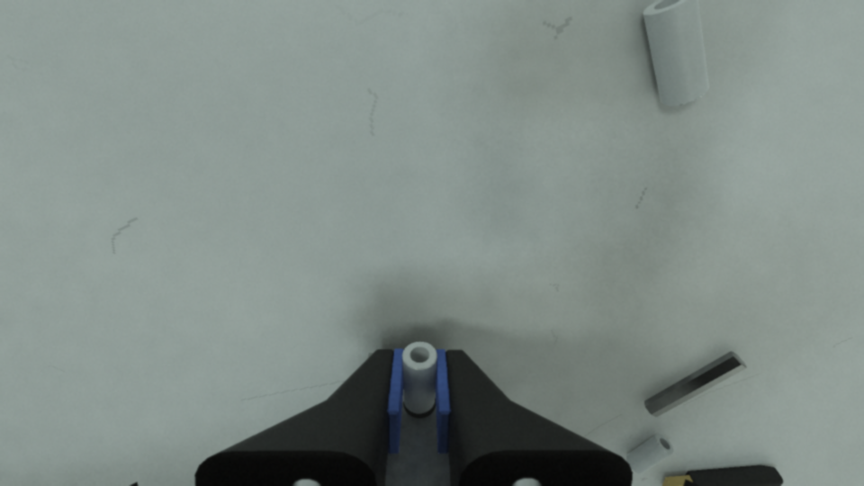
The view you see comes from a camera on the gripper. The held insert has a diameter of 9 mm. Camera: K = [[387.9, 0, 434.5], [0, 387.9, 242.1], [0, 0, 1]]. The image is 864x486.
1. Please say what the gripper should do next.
It's lined up and straight, so slide it straight in.
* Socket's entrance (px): [419, 402]
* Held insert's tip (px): [419, 398]
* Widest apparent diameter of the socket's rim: 33 px
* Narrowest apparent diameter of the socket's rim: 30 px
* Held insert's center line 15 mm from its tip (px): [419, 366]
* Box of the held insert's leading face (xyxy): [403, 385, 434, 413]
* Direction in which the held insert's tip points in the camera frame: [-0.03, 0.82, 0.58]
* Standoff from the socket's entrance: 2 mm
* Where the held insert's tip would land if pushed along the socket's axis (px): [419, 402]
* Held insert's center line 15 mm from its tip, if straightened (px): [419, 366]
